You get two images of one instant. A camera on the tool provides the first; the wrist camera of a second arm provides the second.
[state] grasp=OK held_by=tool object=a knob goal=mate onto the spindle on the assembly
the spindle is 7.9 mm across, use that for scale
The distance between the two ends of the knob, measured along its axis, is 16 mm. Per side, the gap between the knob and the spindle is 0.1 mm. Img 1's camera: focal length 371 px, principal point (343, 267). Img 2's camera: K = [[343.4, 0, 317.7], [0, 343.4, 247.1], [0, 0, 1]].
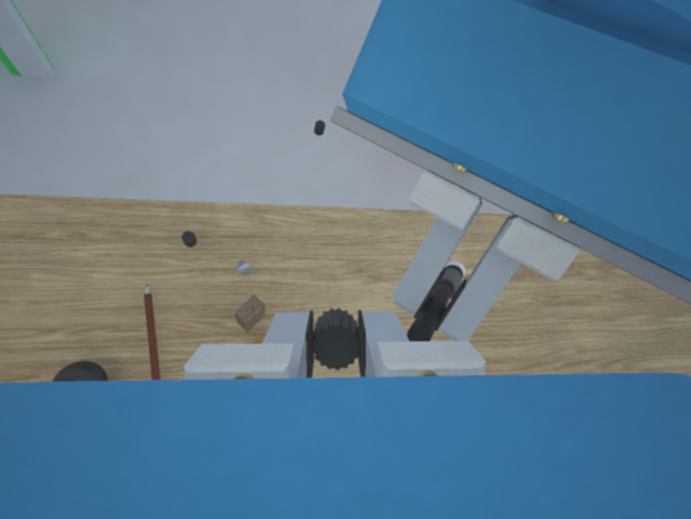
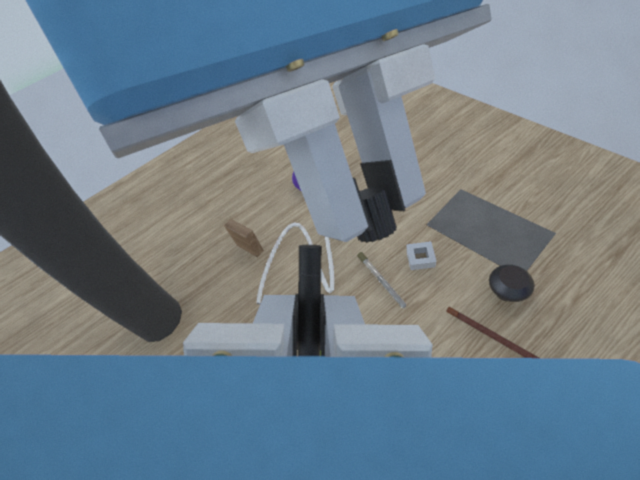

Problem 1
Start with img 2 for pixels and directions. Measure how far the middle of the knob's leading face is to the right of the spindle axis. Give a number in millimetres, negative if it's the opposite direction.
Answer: 23.6

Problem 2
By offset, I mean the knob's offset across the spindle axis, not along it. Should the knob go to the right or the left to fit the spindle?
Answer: It should go to the left.

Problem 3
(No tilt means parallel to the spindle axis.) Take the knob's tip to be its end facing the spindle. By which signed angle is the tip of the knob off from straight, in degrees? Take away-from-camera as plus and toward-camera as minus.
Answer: +14°

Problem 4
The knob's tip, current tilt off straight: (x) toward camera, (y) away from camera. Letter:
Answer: y

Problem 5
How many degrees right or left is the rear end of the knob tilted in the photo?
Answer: 20° left.

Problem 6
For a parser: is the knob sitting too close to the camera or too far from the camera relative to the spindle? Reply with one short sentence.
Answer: It is too far from the camera.

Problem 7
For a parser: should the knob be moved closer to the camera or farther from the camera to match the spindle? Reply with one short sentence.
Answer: It should be moved closer to the camera.
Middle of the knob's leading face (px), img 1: (336, 328)
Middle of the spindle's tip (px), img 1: (418, 336)
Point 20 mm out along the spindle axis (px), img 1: (403, 363)
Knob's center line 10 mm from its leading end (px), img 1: (336, 340)
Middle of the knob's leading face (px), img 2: (377, 233)
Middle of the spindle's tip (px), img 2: (310, 246)
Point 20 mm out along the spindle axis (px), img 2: (311, 186)
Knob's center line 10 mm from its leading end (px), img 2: (369, 209)
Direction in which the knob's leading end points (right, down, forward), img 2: [0.34, 0.88, 0.34]
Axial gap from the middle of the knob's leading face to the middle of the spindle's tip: 3.3 mm
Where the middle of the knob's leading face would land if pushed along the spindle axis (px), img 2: (376, 241)
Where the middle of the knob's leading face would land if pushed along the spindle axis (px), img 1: (339, 325)

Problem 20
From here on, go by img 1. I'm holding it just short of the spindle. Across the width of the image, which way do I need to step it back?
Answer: To the right.

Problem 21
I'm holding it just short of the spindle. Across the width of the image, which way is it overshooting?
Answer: To the left.
